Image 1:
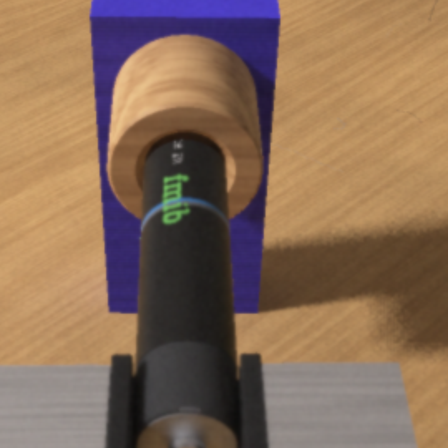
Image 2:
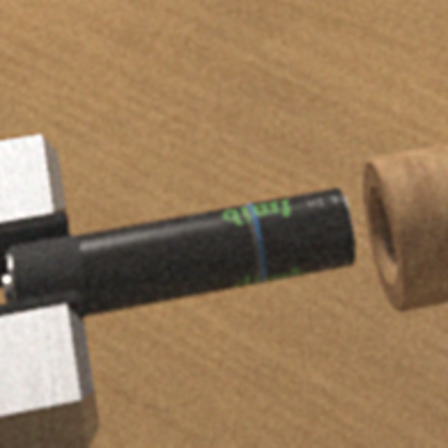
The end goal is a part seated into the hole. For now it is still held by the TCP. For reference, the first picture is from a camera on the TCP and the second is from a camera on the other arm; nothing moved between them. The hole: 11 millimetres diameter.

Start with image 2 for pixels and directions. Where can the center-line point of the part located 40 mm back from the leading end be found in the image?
(45, 282)
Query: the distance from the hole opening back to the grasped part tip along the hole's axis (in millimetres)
5.0 mm
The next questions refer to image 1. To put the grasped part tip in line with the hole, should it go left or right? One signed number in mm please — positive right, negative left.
0.0
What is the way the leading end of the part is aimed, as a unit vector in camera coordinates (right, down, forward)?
[-0.02, -0.70, 0.72]
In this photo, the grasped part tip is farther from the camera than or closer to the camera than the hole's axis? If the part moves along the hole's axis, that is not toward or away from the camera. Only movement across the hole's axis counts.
closer
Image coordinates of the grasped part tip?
(185, 173)
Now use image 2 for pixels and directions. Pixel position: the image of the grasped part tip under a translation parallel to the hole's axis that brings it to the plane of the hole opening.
(383, 219)
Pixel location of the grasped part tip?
(346, 226)
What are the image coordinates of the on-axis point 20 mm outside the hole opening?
(236, 262)
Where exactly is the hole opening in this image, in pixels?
(382, 235)
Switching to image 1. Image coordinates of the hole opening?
(185, 171)
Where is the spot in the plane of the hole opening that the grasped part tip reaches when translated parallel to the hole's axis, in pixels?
(184, 150)
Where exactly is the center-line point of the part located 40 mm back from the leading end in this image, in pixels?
(186, 414)
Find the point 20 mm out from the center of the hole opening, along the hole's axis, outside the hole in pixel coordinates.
(186, 271)
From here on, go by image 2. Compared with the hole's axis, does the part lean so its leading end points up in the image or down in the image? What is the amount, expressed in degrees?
0 deg
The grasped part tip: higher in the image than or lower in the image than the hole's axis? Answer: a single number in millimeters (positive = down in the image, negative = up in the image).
-2.0
